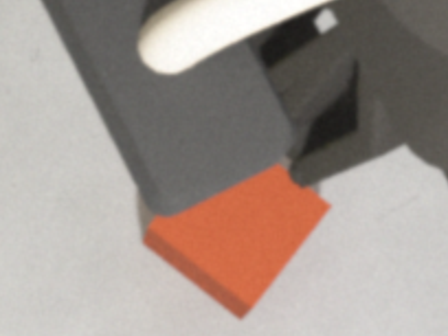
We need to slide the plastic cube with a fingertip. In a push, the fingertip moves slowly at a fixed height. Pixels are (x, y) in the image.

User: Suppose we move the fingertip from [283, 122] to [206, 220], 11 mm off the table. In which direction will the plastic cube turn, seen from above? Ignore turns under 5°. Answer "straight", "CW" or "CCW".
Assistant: CCW
